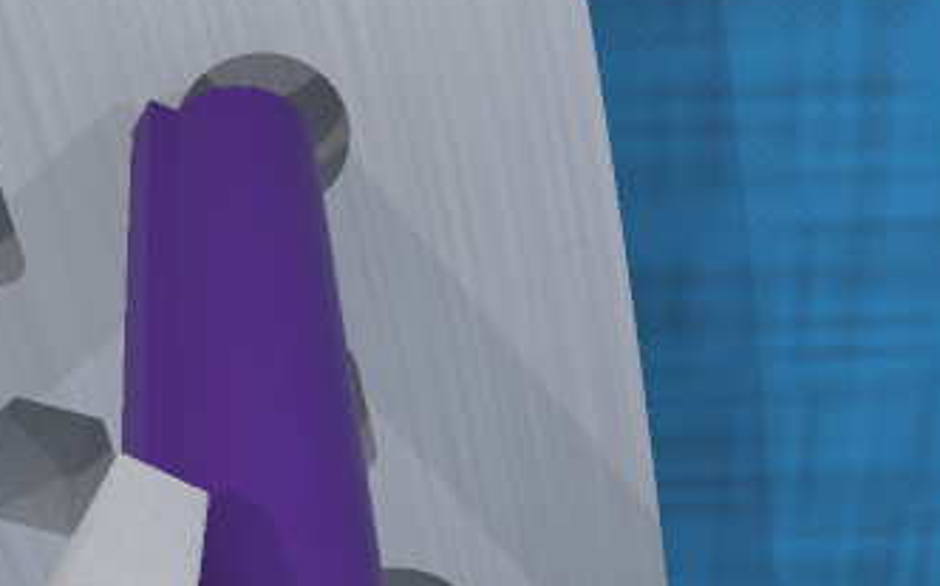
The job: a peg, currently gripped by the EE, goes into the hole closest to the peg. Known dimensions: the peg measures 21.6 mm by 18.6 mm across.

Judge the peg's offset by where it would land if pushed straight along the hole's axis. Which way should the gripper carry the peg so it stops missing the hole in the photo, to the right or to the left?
It should carry it to the right.
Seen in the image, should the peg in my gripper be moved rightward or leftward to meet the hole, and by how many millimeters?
Rightward, 3.1 mm
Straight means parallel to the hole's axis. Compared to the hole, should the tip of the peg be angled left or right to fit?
Right.
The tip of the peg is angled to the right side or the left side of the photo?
It is angled to the left side.
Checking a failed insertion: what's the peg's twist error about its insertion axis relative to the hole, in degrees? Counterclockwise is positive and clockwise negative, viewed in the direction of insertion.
-41°
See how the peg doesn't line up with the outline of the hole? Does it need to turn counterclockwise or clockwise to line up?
counterclockwise
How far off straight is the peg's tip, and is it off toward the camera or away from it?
11°, toward the camera
